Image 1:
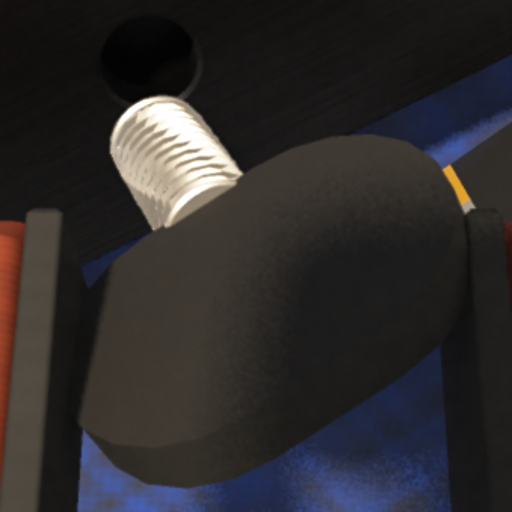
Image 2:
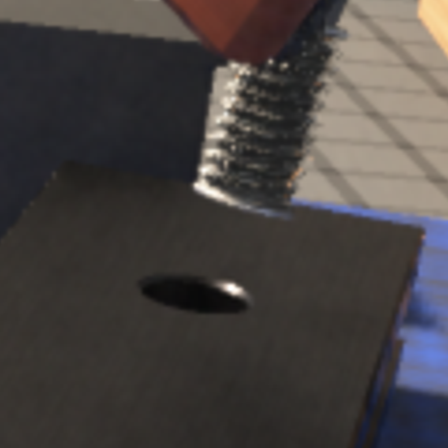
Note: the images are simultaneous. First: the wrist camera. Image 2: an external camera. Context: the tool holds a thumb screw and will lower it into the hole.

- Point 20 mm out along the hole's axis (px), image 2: [237, 34]
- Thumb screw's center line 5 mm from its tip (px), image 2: [262, 140]
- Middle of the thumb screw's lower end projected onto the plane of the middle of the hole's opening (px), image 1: [148, 95]
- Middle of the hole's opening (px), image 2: [195, 293]
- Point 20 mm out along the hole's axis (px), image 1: [170, 179]
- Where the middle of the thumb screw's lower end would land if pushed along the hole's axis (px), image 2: [225, 305]
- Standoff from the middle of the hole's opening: 7.9 mm
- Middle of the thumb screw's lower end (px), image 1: [155, 137]
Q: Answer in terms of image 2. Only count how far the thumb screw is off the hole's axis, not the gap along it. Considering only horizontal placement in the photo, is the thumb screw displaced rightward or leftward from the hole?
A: It's displaced rightward.
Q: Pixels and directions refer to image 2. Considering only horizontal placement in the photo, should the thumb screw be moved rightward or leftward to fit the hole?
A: It should be moved leftward.
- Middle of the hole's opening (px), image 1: [149, 63]
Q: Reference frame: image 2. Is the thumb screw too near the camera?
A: Yes
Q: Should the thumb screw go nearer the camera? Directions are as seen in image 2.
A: No
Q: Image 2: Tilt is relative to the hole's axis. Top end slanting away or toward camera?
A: away
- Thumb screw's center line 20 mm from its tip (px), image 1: [244, 271]
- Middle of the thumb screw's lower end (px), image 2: [242, 205]
